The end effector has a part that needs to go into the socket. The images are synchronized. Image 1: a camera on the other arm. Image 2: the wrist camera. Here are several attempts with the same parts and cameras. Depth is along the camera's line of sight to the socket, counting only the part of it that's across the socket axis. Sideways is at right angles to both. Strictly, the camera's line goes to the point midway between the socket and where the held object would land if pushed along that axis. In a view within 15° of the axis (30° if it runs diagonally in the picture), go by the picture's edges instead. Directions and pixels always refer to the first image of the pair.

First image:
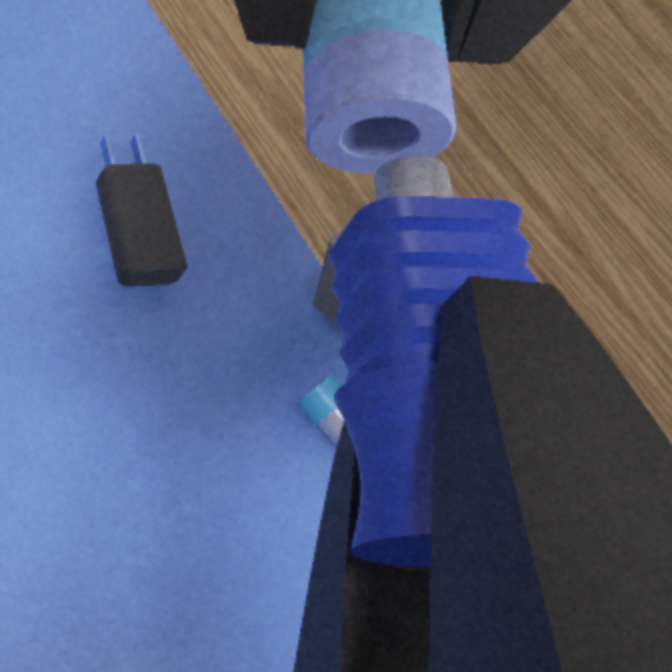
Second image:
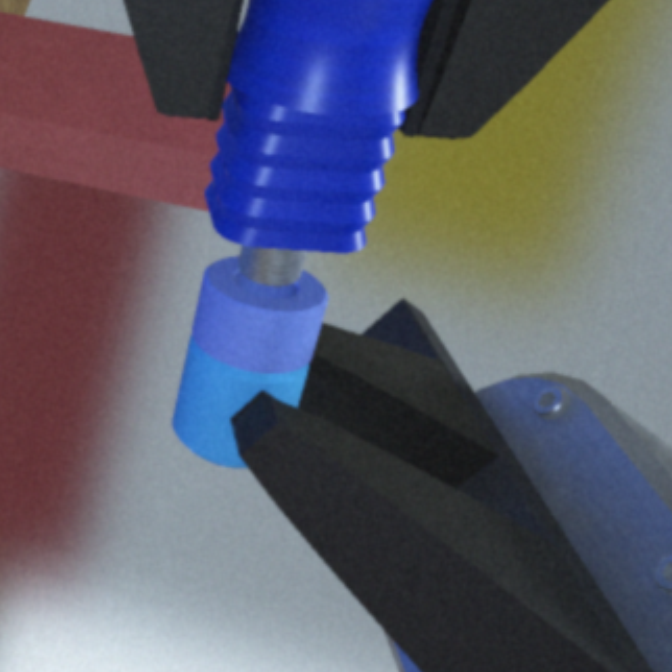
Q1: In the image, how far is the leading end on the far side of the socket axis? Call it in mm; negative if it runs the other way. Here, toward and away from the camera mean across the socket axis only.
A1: 2
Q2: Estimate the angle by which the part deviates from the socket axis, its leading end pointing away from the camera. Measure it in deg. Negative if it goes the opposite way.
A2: -2.4
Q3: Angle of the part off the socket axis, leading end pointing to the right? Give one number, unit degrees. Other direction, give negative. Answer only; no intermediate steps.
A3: -3.0
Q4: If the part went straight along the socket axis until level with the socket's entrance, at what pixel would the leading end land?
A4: (407, 146)

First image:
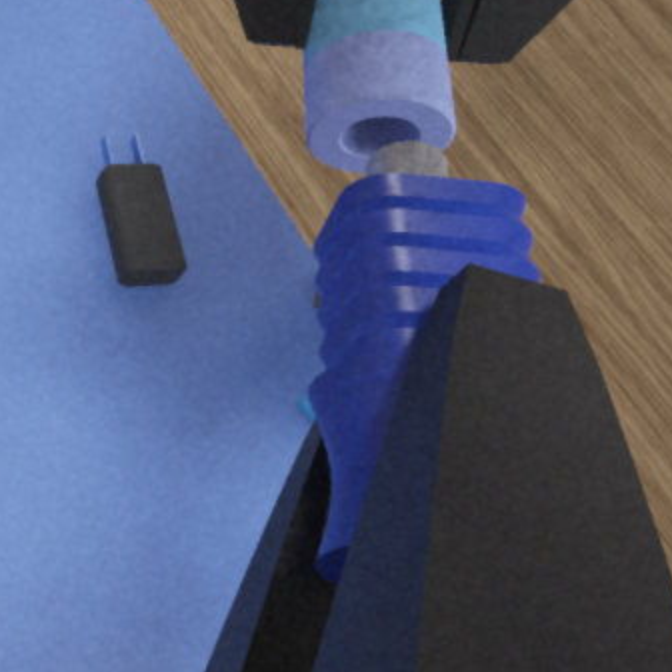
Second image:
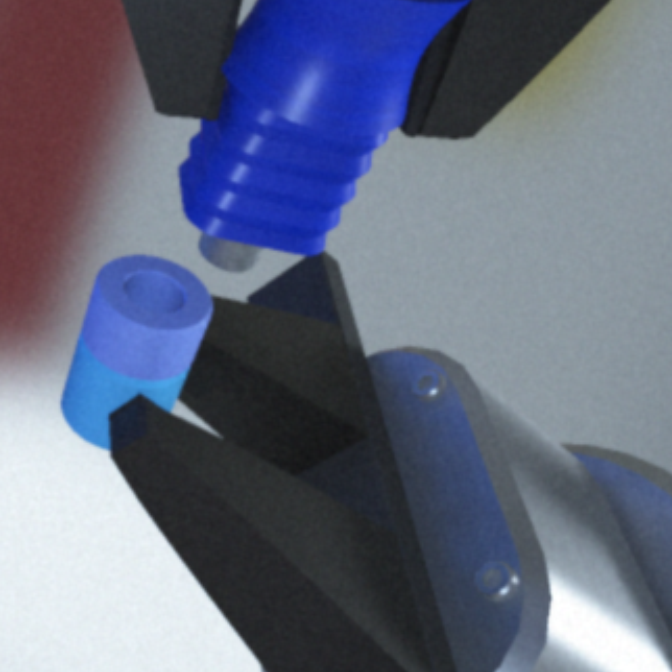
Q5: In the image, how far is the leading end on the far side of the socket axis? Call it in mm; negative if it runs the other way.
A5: -6
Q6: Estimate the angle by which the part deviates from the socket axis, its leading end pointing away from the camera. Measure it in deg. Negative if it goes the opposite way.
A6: 3.6
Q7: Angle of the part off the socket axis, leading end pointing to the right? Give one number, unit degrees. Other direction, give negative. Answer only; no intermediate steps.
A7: -1.1
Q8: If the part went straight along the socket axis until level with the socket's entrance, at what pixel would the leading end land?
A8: (398, 100)
